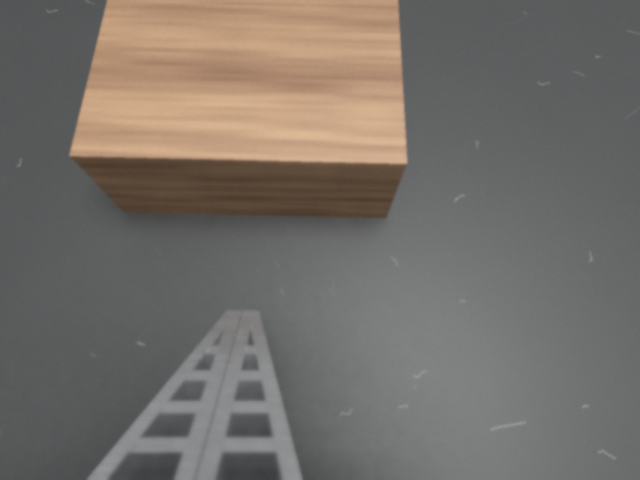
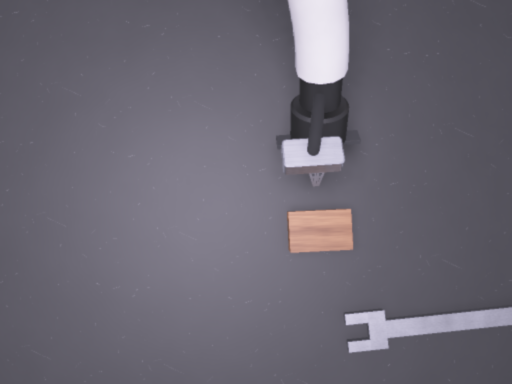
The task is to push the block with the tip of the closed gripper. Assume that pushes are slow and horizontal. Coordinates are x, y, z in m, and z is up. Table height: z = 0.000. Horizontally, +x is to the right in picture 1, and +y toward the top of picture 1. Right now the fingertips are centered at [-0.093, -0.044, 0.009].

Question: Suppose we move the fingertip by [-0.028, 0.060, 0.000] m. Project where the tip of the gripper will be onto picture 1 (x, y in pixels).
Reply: [166, 134]

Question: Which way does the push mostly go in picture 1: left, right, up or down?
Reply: up

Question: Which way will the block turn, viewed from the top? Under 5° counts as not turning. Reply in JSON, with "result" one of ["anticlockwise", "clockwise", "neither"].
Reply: {"result": "clockwise"}

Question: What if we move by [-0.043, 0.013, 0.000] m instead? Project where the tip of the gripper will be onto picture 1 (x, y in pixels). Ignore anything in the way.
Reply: [88, 281]

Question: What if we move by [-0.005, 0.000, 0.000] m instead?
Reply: [224, 329]

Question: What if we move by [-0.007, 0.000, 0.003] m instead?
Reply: [217, 326]
